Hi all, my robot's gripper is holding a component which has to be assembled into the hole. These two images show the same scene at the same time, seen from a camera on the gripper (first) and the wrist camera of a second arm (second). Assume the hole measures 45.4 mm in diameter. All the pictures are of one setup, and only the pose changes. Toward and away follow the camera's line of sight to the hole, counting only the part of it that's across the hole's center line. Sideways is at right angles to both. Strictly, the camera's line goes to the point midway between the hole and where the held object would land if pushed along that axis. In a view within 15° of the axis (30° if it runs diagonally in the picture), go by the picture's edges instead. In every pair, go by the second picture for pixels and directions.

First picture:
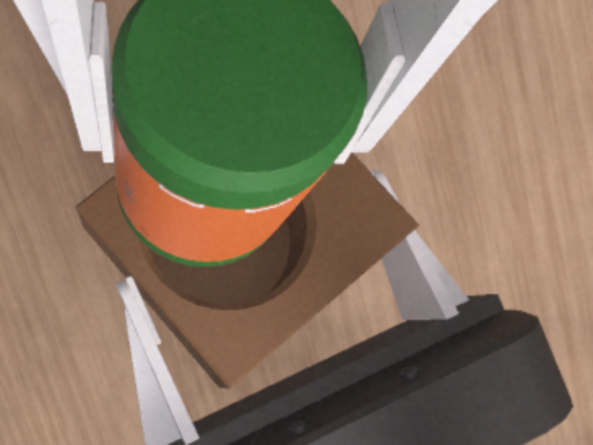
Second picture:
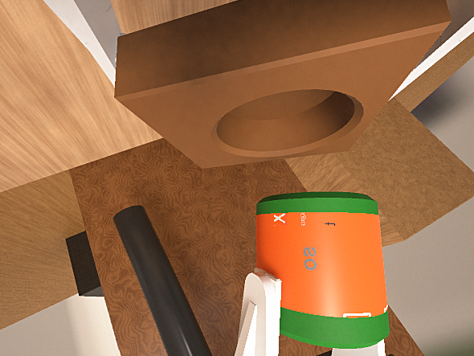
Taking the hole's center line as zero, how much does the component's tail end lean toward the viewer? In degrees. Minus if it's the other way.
-1
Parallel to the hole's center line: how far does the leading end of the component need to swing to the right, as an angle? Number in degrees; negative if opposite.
-4
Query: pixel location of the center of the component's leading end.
(311, 199)

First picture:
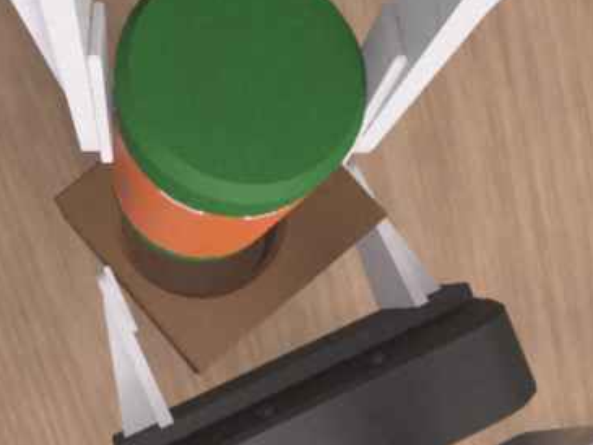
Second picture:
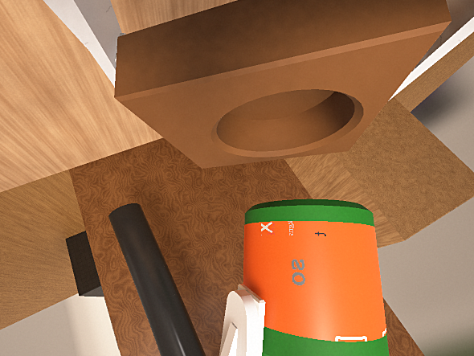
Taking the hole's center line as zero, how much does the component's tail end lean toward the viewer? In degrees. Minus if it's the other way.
4
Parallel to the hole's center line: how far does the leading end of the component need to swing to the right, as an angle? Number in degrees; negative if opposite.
-4
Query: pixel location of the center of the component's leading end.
(302, 209)
